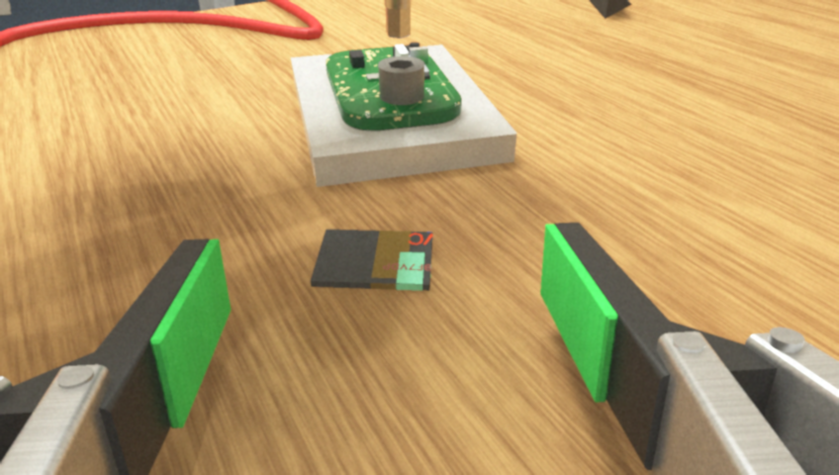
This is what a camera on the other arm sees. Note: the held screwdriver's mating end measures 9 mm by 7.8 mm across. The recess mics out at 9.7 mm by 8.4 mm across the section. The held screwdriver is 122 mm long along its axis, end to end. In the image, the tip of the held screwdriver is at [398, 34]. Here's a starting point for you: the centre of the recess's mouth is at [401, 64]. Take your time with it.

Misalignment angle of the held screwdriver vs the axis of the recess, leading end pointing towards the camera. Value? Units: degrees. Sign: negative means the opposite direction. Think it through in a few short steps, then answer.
Leading end at [398, 34]
10 mm back along its center line: [397, 5]
If it were straight, that would be at [397, 4]
The difference has a component of 0.4 px towards the camera
At about 0.82 px/mm, that's 0.4 / 0.82 = 0.5 mm
Its top leans asin(0.5 / 10) = 3° that way, so its leading end points away from the camera
So: -3
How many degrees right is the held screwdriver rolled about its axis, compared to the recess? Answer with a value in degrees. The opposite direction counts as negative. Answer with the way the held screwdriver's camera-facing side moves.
-3
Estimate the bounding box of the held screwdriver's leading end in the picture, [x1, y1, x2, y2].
[387, 31, 408, 38]
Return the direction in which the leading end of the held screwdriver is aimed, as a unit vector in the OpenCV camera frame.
[-0.01, 0.78, 0.63]
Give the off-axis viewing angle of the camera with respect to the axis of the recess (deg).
70 degrees
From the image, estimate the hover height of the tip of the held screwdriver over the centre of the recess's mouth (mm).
10.2 mm
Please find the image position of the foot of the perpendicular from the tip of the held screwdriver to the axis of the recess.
[400, 35]
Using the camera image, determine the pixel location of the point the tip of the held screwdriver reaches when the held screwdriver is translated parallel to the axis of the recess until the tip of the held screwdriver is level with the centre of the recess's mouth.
[398, 63]
